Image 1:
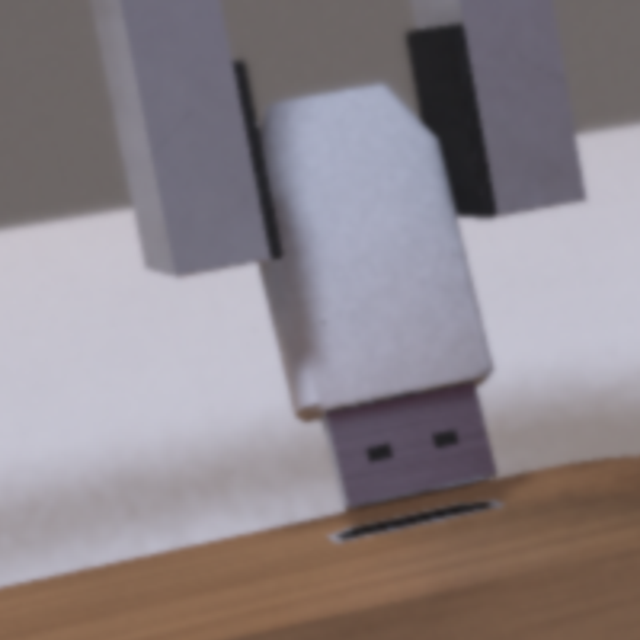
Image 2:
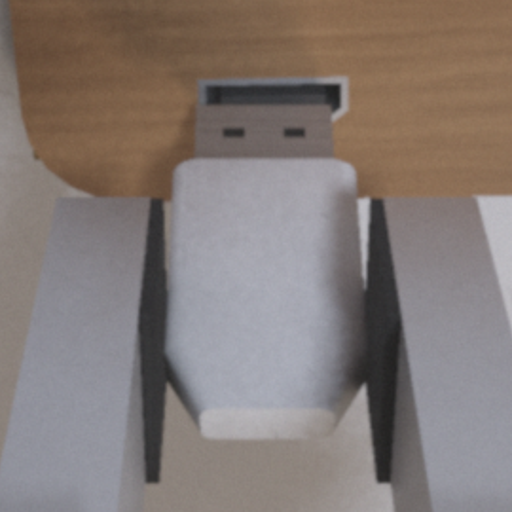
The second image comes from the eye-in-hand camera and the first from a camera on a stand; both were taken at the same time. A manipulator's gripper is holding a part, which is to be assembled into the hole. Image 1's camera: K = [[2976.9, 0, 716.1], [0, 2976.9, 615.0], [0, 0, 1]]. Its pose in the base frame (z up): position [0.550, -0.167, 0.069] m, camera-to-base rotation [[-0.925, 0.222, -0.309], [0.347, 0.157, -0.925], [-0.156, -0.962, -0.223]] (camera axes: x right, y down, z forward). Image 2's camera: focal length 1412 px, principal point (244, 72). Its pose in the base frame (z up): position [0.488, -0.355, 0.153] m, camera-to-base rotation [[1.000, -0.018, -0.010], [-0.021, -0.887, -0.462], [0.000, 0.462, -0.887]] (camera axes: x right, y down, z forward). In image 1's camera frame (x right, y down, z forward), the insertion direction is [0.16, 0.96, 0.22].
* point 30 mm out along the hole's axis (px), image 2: (279, 269)
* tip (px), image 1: (419, 495)
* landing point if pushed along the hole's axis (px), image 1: (423, 516)
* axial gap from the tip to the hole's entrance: 2.0 mm
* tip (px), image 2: (263, 118)
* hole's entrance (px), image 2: (273, 104)
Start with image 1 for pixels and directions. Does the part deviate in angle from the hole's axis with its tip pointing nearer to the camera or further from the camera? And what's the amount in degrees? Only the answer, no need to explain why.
15.5° nearer
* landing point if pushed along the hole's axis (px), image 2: (263, 109)
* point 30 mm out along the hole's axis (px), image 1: (352, 190)
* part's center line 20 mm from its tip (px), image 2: (265, 267)
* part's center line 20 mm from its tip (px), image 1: (367, 282)
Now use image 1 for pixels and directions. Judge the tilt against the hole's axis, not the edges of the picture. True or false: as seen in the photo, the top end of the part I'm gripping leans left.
True
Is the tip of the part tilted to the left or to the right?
The tip is tilted to the right.
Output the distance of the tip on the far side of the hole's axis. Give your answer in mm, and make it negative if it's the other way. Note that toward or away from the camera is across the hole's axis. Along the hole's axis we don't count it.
+0.8
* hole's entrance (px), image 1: (413, 520)
